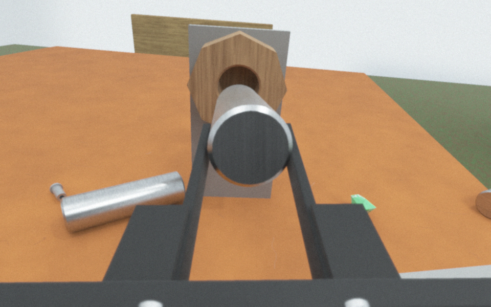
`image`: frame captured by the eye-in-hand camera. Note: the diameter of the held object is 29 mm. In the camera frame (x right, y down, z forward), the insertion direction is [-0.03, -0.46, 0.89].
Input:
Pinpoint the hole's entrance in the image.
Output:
[238, 87]
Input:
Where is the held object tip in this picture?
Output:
[238, 107]
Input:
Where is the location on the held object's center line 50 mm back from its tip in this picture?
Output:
[242, 122]
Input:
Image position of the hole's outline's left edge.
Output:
[217, 88]
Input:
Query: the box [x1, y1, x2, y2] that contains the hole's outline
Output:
[217, 66, 259, 107]
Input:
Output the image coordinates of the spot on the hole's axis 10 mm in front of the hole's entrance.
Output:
[238, 91]
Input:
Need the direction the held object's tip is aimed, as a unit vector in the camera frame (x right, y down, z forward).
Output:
[-0.06, -0.29, 0.95]
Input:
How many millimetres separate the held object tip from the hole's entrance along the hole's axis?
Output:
Hard to tell when looking along the axis: roughly 20 to 43 mm. A side view would help.
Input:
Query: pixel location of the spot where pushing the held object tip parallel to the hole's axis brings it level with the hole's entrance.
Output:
[238, 92]
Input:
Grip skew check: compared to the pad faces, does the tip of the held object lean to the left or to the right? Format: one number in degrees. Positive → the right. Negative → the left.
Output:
-3
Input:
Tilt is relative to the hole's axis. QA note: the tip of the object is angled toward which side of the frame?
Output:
Left
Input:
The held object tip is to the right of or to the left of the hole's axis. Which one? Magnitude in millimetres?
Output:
left, 0.4 mm
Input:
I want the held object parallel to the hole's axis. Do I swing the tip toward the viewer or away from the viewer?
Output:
toward
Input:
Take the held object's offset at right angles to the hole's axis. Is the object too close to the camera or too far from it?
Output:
Too far
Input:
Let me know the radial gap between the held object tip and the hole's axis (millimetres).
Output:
3.6 mm
